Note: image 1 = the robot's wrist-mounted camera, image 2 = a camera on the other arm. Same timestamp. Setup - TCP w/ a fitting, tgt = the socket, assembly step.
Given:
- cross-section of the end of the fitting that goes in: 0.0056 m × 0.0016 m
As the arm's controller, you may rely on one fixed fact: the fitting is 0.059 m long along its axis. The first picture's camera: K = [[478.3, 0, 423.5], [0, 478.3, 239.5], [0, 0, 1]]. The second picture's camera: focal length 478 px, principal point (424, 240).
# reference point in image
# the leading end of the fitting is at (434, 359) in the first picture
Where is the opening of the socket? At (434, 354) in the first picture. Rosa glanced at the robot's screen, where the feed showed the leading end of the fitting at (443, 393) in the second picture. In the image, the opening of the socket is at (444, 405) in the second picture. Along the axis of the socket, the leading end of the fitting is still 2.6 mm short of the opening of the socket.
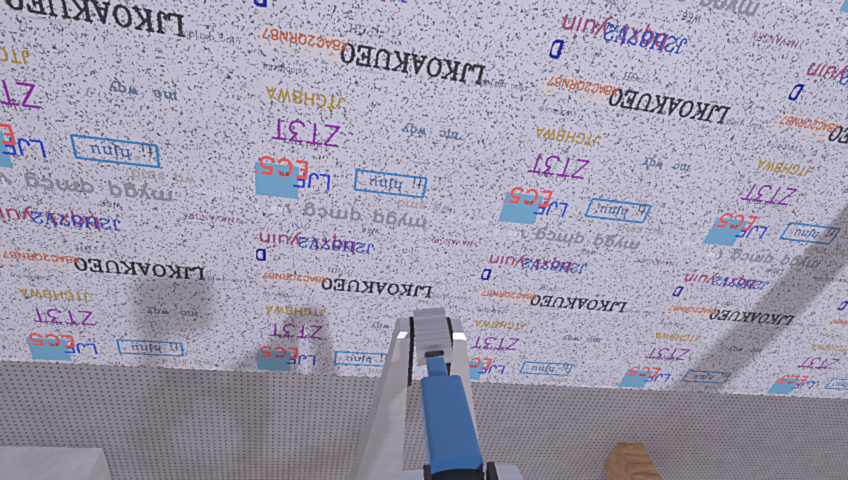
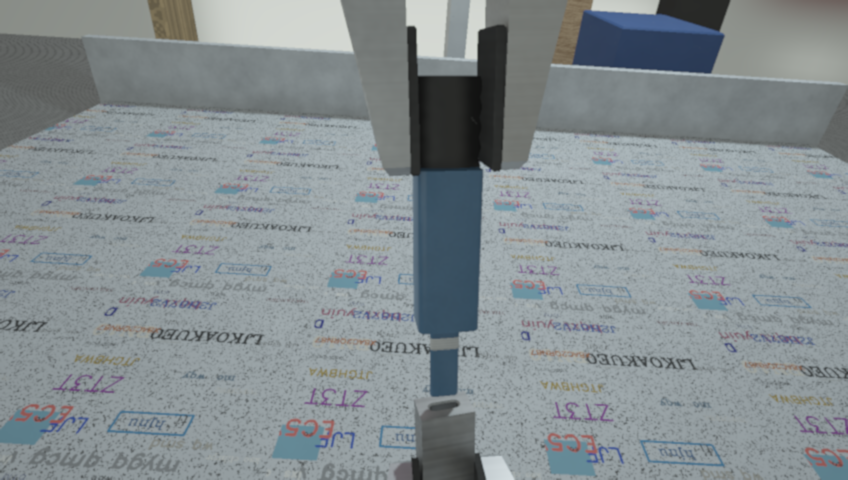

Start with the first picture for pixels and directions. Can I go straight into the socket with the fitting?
No. Twist the fitting 5° counterclockwise, as seen from its rear end. Then guide it straight in.
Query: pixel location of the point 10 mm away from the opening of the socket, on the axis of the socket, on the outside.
(437, 374)
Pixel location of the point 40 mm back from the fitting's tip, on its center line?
(453, 459)
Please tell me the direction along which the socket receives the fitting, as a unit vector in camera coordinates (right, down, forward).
[-0.05, -0.33, 0.94]
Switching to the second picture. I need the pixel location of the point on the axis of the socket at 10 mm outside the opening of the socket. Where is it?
(443, 361)
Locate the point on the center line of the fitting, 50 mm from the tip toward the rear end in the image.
(447, 134)
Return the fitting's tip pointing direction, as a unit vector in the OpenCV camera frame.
[0.00, 0.96, 0.28]
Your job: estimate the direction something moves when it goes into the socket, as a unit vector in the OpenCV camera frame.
[0.02, 0.95, 0.31]
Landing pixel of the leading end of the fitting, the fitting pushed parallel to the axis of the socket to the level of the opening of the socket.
(443, 405)
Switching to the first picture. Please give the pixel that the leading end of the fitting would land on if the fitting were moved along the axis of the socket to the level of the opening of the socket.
(434, 354)
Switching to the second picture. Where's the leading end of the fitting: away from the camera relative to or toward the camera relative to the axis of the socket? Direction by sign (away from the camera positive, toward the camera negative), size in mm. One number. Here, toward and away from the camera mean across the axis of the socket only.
0
